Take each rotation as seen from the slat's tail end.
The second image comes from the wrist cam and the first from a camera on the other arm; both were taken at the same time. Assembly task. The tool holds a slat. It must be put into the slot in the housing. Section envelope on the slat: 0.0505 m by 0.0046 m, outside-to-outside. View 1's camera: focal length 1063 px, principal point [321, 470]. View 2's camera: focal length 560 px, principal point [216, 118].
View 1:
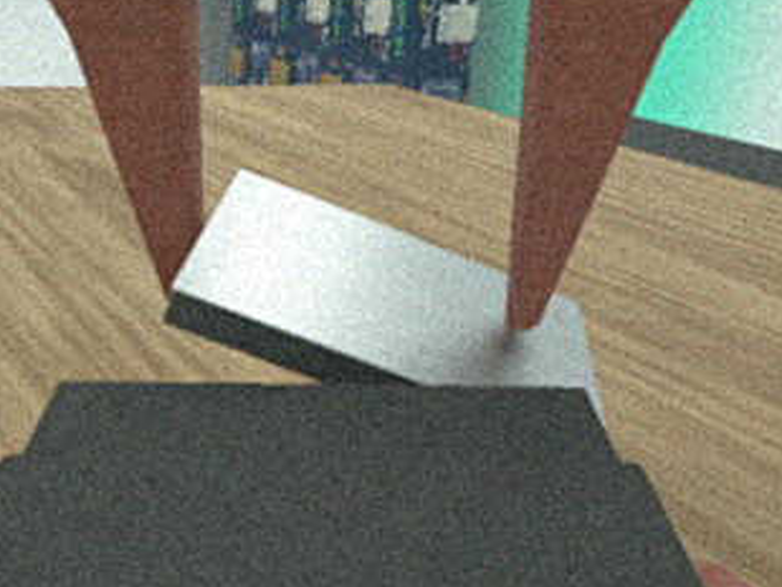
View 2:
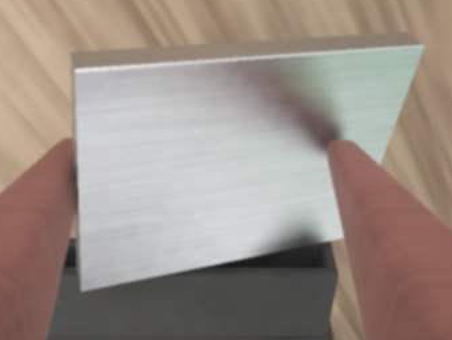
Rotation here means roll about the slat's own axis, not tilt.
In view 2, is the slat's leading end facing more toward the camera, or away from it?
Away
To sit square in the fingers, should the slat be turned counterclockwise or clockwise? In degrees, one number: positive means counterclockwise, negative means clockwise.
-19.3
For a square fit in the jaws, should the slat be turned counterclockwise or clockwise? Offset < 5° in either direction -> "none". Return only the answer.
Clockwise
